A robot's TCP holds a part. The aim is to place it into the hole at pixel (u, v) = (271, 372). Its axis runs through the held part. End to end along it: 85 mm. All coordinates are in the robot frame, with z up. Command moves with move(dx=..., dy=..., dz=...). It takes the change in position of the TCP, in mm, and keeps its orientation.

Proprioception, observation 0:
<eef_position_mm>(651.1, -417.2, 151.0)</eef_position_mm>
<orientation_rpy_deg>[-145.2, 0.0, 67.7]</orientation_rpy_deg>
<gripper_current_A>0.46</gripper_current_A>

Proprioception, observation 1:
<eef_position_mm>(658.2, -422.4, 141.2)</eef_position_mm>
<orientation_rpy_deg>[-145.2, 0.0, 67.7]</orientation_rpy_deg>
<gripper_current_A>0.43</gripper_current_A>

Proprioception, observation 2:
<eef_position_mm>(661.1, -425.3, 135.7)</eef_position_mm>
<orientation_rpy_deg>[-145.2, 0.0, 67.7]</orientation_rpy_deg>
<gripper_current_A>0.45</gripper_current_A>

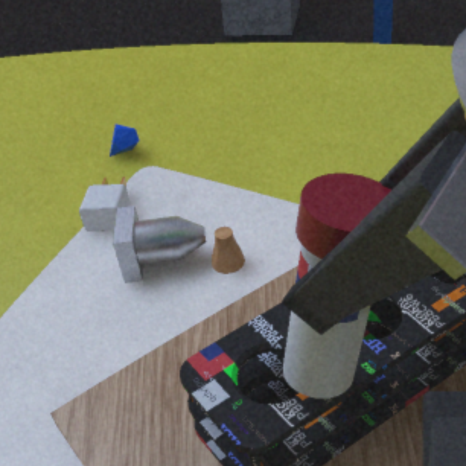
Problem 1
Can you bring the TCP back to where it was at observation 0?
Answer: move(dx=-10.0, dy=8.1, dz=15.3)
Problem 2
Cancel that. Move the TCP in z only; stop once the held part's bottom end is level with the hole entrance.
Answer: move(dx=0.0, dy=0.0, dz=-10.8)
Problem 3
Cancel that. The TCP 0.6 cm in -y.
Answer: move(dx=0.0, dy=-6.0, dz=0.0)
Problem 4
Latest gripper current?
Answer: 0.45 A
